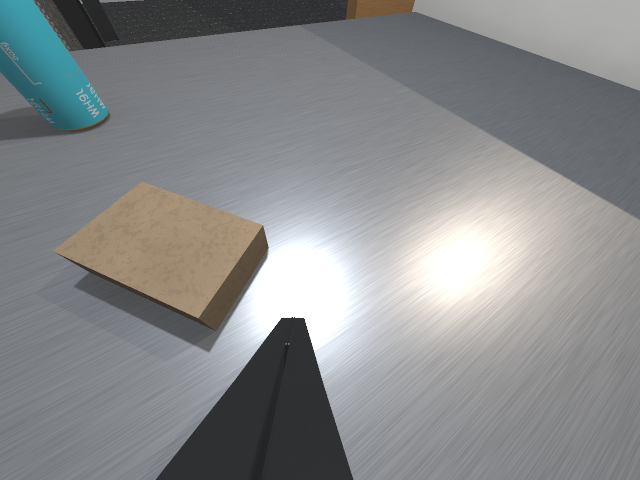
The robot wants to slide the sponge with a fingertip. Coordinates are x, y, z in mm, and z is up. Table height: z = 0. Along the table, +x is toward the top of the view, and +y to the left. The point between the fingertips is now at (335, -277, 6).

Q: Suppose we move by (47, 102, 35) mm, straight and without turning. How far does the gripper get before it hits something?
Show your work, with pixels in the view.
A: Path of the gripper's tip: (292, 331) to (105, 222)
Height above the table: 6 mm to 42 mm
After 37 mm, a finger hits the sponge at (224, 283).
Answer: About 37 mm

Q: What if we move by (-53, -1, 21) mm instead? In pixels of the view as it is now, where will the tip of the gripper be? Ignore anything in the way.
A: (283, 474)
